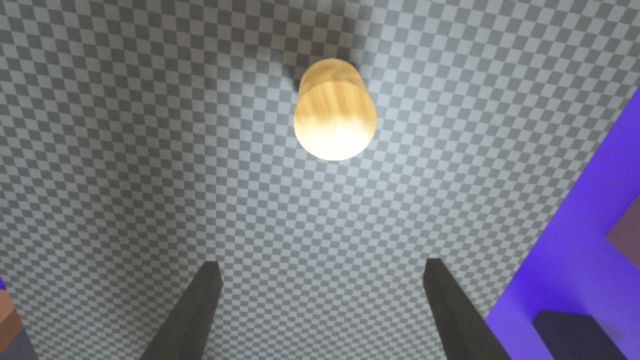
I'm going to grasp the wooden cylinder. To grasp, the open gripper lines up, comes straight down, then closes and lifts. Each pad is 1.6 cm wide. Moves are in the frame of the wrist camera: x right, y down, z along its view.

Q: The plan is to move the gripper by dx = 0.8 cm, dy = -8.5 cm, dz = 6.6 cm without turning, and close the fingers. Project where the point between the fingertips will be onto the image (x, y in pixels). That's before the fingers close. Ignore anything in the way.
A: (333, 107)

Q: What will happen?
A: It's held firmly, and lifts cleanly.
